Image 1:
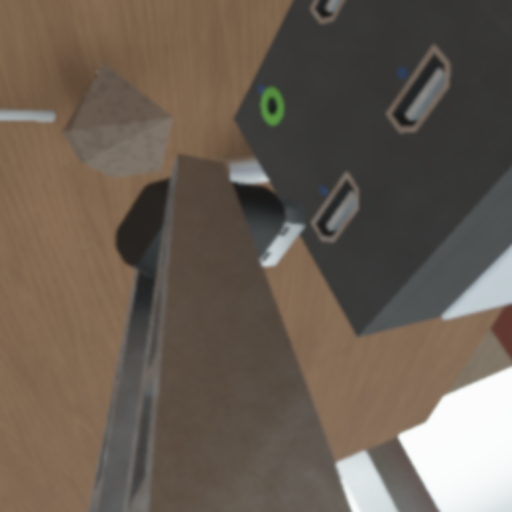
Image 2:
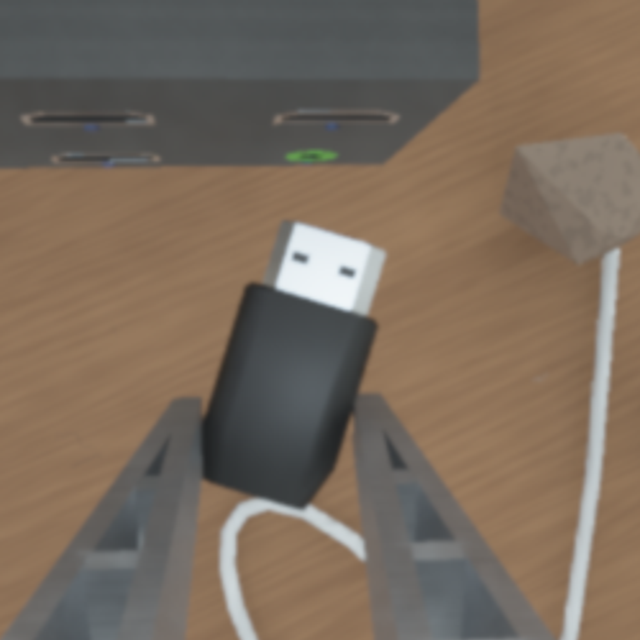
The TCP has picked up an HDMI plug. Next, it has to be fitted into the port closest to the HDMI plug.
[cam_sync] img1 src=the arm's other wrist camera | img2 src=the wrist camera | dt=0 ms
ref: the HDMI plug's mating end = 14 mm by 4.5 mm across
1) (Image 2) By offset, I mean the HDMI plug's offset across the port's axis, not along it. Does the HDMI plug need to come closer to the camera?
No.

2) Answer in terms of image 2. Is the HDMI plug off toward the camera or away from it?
toward

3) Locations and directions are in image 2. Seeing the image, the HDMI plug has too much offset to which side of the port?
The left

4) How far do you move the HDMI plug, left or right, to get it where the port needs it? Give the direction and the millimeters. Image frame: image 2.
1 mm right

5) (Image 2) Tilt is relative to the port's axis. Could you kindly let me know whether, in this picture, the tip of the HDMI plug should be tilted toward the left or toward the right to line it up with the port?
The tip should be tilted toward the left.

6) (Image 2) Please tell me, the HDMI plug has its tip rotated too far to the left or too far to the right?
Too far to the right.

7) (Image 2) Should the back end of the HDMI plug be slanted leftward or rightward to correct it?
It should be slanted rightward.

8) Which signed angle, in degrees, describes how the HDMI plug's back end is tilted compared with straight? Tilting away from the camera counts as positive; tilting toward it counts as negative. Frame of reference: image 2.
-4°
